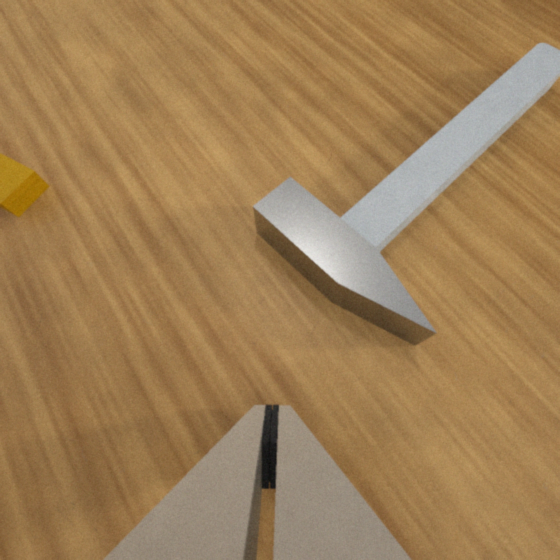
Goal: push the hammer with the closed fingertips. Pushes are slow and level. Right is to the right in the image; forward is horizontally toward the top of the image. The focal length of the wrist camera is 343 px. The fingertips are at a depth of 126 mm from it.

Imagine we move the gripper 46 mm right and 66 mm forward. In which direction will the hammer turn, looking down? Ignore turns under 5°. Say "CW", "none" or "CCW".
CCW

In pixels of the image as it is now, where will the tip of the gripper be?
(378, 262)
